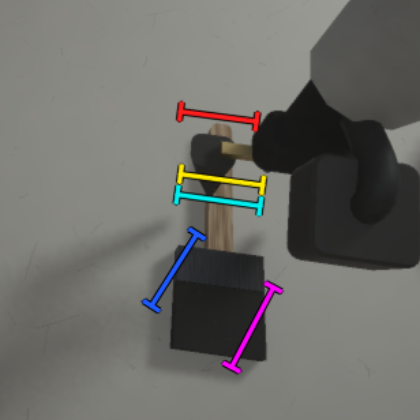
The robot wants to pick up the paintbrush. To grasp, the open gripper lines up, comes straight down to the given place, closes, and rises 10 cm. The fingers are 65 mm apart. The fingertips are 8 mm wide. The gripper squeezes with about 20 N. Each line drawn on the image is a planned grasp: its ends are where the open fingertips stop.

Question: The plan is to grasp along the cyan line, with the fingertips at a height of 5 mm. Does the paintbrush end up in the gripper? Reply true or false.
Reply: true
